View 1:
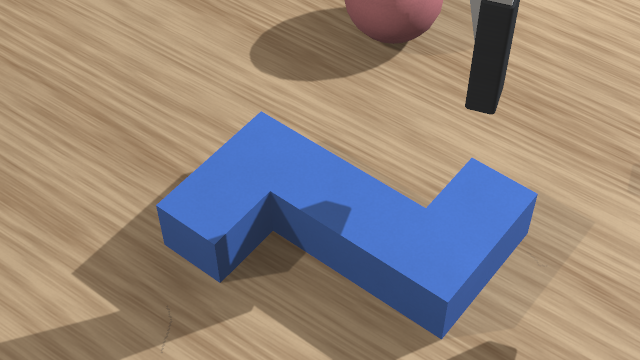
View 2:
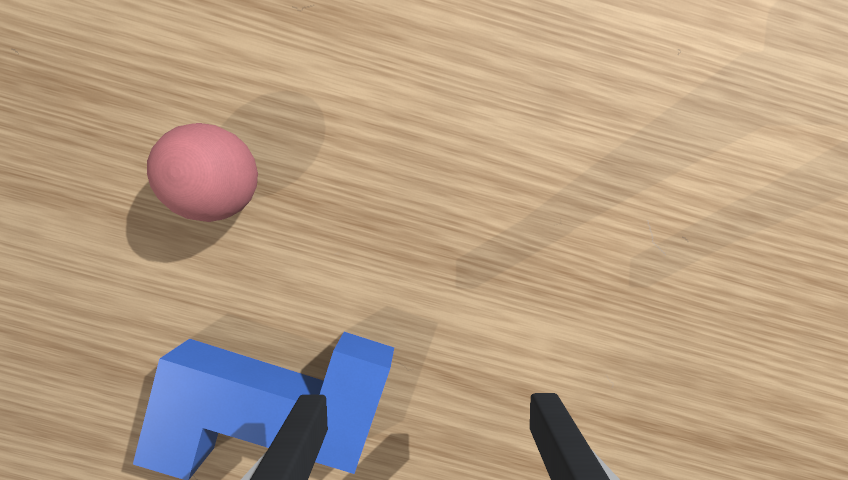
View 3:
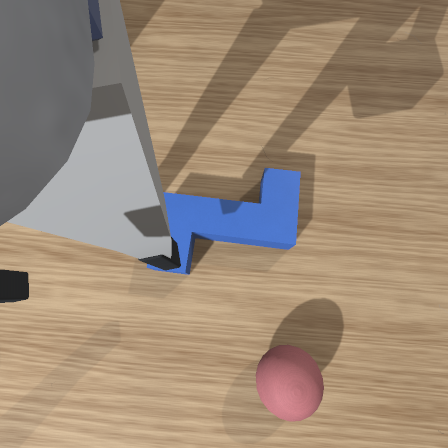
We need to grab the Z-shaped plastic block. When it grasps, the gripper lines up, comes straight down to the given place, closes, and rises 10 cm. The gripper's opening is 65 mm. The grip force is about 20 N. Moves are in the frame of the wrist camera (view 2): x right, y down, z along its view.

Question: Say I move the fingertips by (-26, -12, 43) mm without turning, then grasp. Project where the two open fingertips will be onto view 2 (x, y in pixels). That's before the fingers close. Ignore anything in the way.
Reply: (290, 341) and (441, 340)

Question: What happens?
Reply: A finger catches its edge, and pushes it aside.
